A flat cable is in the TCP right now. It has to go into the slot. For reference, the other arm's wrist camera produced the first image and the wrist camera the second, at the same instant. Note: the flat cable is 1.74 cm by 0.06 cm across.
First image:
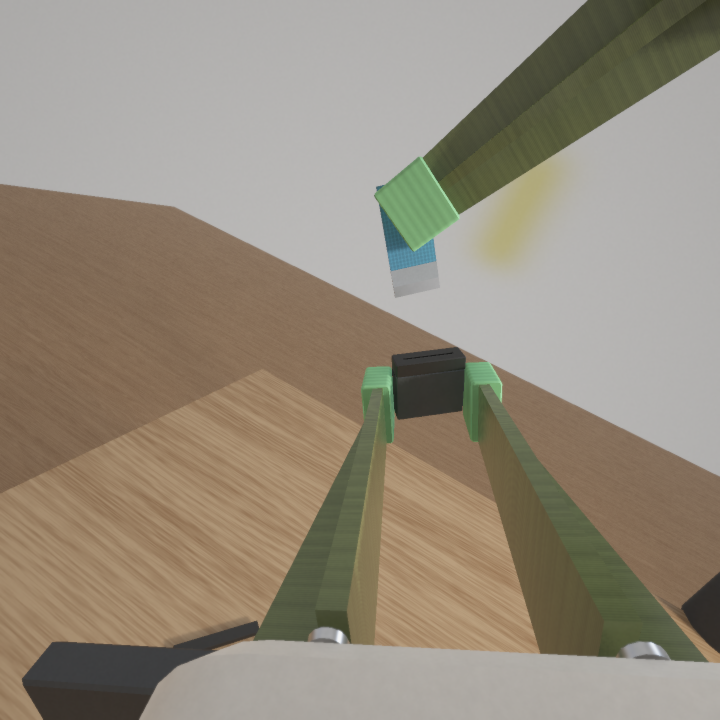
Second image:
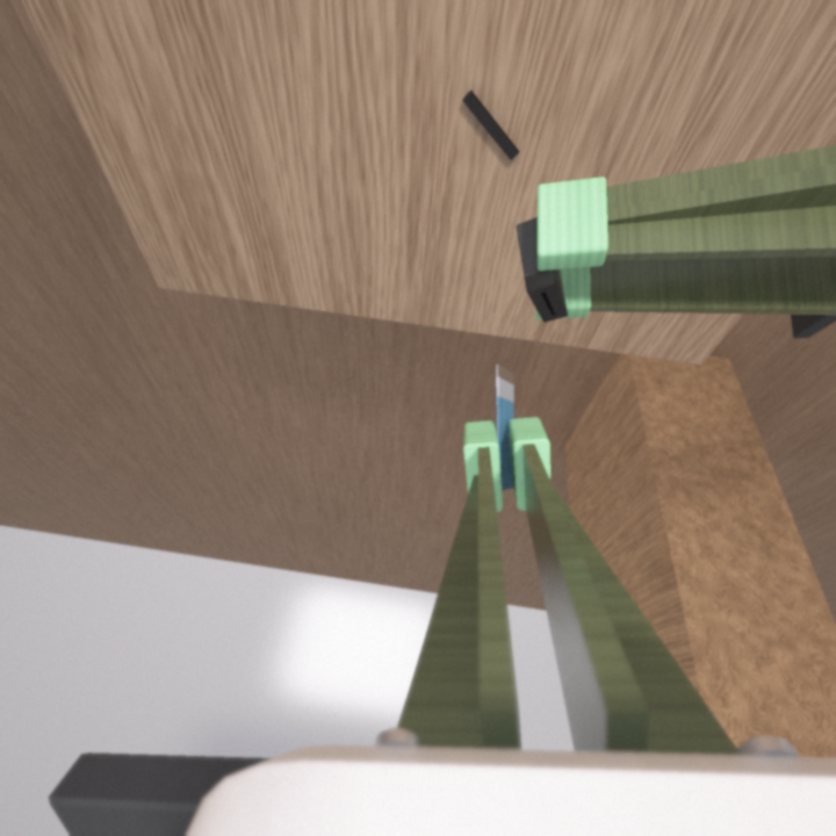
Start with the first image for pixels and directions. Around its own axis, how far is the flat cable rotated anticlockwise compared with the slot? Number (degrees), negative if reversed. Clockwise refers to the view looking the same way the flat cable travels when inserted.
1

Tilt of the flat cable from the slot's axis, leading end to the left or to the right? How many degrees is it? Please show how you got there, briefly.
Leading end at [417, 292]
10 mm back along its center line: [413, 266]
If it were straight, that would be at [417, 266]
The difference has a component of 4.1 px to the left
At about 2.76 px/mm, that's 4.1 / 2.76 = 1.5 mm
Its tail end leans asin(1.5 / 10) = 9° that way, so its leading end points to the right
Answer: Right, 9 deg

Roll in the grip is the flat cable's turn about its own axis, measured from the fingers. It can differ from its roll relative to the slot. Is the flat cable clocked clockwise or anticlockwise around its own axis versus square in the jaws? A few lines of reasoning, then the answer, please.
Across its leading end, its midline runs from [395, 297] to [439, 287]
Square in the fingers, that would run from [395, 296] to [440, 289]
So it's rolled about 19° anticlockwise
Answer: Anticlockwise

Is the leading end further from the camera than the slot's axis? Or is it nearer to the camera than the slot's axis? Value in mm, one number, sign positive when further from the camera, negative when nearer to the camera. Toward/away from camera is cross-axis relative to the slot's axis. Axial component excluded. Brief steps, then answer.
The first image: leading end at [417, 292], slot at [428, 355]
The second image: leading end at [505, 369], slot at [548, 305]
Let g be the gap along the axis, d the offset away from the first image's camera, and s the offset to the right in the first image
s ≈ -4.1 mm
In the first image it looks 23.6 mm out along the axis: 0.88 g + 0.47 d + 0.01 s = 23.6
In the second image it looks -16.7 mm across the axis (right is positive): -0.99 d + 0.16 s = -16.7
Solving: g = 18.2 mm, d = 16.2 mm
Answer: 16.2

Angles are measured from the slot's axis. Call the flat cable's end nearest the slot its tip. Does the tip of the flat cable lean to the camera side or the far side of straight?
It leans to the camera side, by 7°.
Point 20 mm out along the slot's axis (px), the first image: [429, 302]
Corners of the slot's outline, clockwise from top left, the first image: [403, 357], [451, 351], [452, 353], [404, 359]
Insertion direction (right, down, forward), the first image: [0.07, 0.88, 0.48]
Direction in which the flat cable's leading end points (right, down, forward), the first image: [0.20, 0.92, 0.34]
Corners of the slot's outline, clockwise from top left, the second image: [541, 293], [544, 292], [555, 315], [552, 316]
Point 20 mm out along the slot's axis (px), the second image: [558, 363]
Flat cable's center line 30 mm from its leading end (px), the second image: [506, 461]
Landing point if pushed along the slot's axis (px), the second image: [498, 319]
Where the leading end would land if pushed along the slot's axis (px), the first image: [417, 336]
